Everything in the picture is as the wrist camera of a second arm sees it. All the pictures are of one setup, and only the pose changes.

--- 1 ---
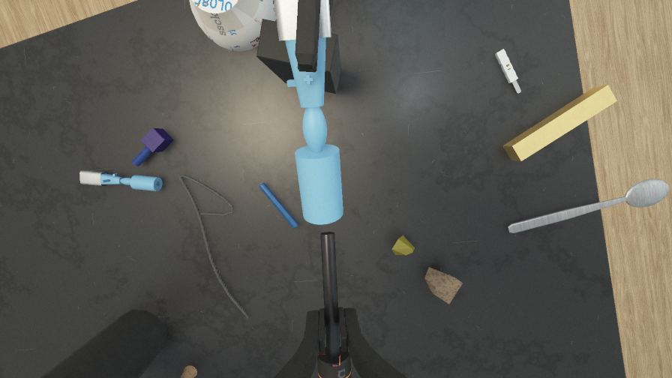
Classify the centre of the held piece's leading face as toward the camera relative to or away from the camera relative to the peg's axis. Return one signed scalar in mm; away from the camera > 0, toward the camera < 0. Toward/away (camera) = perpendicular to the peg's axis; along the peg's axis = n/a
2.9
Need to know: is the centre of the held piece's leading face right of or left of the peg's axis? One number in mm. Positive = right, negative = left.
-1.2
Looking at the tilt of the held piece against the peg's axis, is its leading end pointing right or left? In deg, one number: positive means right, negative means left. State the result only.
2
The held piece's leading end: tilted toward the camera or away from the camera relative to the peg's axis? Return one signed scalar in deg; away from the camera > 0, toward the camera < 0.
24
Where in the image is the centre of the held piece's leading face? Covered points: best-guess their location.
(323, 214)
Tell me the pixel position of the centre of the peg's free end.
(327, 233)

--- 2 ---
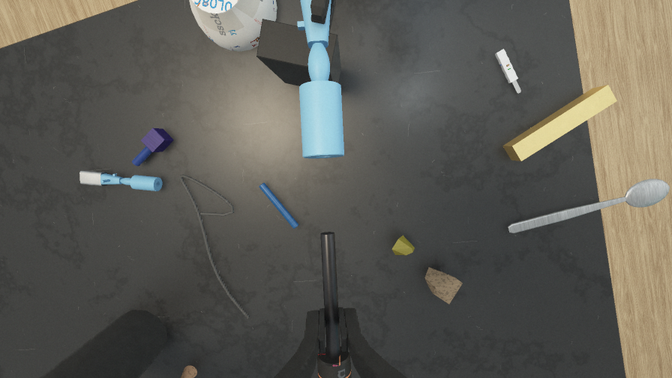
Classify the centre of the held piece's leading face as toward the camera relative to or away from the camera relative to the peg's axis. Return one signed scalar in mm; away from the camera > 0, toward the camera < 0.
0.0
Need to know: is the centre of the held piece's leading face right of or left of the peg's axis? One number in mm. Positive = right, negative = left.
0.0
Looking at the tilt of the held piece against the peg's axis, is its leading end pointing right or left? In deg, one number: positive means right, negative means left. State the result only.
0
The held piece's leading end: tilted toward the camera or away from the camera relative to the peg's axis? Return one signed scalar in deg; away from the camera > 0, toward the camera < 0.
0
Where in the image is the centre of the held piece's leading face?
(323, 156)
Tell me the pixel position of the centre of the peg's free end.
(327, 233)

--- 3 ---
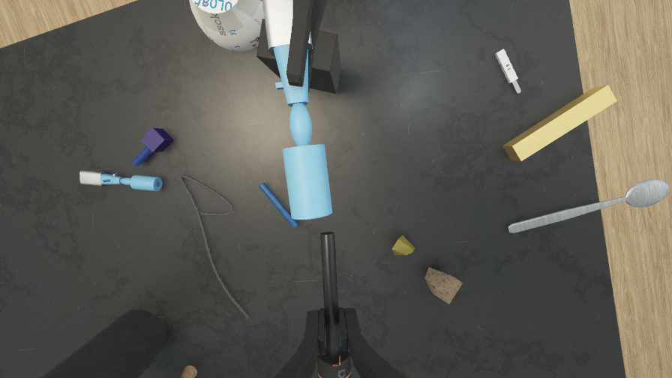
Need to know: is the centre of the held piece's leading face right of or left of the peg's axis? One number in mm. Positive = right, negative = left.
-5.2
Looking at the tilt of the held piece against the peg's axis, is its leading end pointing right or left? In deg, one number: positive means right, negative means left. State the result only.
4
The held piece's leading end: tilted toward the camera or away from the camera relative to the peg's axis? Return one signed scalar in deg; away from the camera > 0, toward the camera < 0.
3
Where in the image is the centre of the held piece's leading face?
(312, 215)
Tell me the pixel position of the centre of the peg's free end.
(327, 233)

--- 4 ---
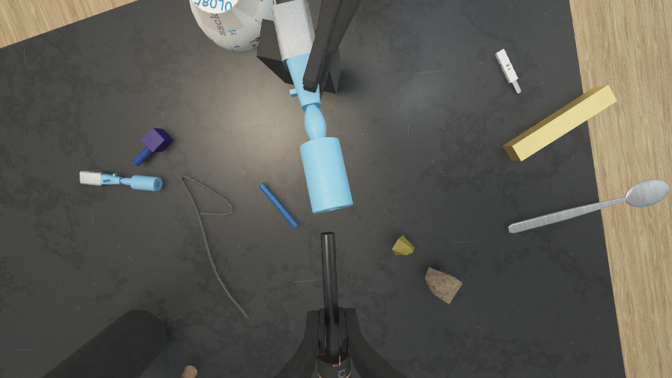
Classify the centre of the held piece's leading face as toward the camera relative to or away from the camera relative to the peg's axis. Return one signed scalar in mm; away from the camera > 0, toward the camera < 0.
-0.2
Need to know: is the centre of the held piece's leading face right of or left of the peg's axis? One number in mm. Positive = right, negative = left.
2.5
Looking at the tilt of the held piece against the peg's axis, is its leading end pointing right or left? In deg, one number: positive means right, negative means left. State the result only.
9
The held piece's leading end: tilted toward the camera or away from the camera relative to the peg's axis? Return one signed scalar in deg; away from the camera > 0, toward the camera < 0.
-10
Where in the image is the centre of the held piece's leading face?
(333, 209)
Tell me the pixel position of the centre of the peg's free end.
(327, 233)

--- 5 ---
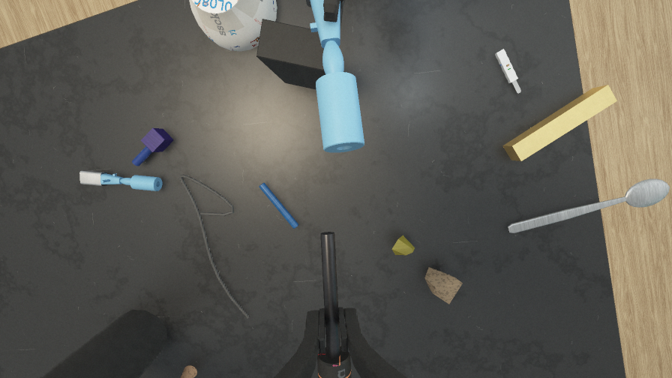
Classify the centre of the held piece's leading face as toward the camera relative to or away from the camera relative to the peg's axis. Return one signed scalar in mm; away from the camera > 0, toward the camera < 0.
-0.1
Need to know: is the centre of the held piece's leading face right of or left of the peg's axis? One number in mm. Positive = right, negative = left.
7.5
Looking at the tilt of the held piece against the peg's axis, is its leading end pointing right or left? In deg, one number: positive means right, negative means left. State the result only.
4
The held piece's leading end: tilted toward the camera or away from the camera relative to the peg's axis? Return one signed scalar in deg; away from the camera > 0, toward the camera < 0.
-7
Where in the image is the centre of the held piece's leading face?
(344, 147)
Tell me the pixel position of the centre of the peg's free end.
(327, 233)

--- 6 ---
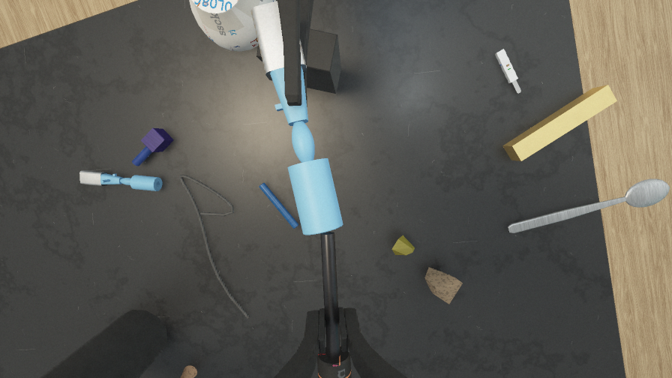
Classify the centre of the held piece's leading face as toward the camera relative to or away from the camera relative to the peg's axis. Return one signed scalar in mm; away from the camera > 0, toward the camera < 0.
0.3
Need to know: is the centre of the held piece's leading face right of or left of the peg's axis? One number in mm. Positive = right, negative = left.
-1.5
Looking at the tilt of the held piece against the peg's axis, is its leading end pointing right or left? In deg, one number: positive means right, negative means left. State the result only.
10
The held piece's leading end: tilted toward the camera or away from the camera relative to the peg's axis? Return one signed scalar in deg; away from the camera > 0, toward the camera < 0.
-1
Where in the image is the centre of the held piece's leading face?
(323, 229)
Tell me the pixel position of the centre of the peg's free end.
(327, 233)

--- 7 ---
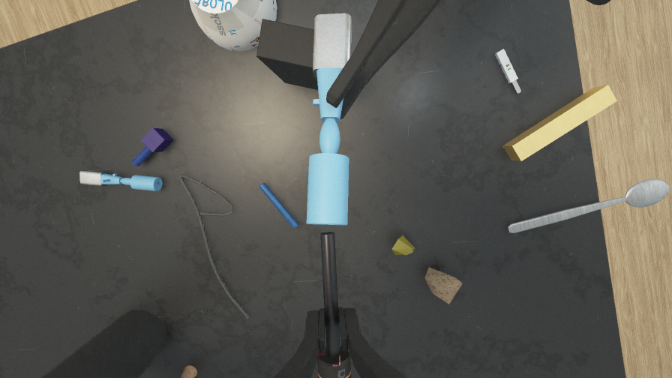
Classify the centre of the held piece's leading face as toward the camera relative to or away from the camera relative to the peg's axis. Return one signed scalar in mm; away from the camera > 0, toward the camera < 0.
0.0
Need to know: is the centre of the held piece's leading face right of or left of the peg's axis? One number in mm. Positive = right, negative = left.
0.0
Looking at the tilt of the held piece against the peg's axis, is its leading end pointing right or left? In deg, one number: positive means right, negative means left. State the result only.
-5
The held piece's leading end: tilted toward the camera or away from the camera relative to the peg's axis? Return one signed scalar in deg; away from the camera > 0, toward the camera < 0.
-10
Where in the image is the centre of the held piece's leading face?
(327, 224)
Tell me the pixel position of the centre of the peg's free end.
(327, 233)
